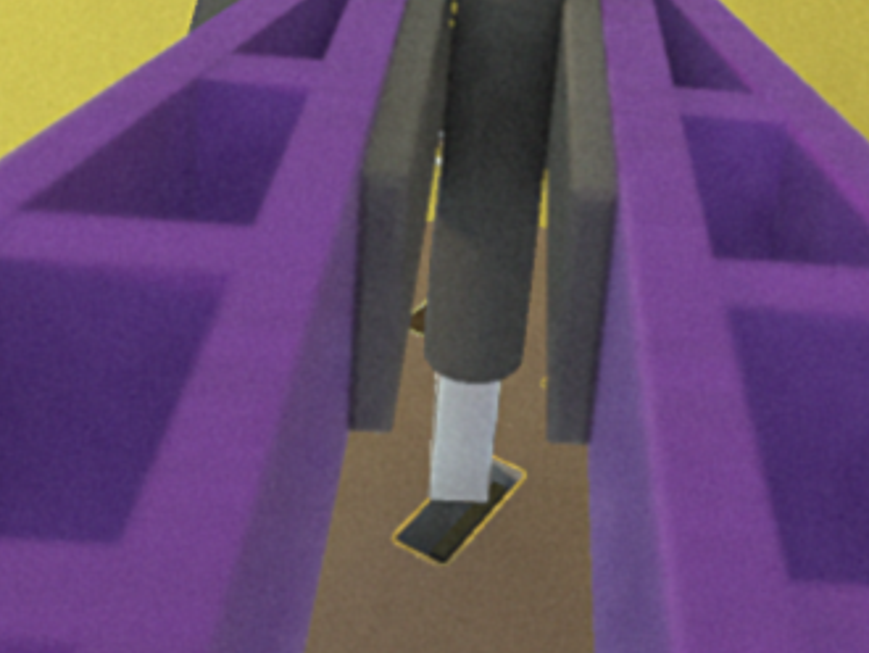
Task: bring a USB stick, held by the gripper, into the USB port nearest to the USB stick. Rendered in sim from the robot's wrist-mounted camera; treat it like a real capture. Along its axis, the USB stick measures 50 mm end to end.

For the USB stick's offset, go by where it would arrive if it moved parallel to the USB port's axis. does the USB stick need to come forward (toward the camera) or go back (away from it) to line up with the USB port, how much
back, 2 mm

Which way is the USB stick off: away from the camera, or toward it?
toward

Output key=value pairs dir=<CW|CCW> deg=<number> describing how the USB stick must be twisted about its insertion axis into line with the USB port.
dir=CW deg=32.6

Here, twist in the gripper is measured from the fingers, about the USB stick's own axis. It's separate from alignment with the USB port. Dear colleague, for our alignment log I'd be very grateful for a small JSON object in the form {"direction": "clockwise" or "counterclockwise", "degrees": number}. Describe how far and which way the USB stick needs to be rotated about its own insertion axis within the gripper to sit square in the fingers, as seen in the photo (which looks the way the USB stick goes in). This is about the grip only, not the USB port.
{"direction": "clockwise", "degrees": 2.7}

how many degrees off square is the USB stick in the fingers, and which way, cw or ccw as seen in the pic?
2.7° ccw

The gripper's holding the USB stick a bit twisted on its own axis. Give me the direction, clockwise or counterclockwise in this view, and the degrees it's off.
Counterclockwise, 2.7°

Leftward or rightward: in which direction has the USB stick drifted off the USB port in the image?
Leftward

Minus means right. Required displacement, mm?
-1 mm

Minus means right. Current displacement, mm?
1 mm
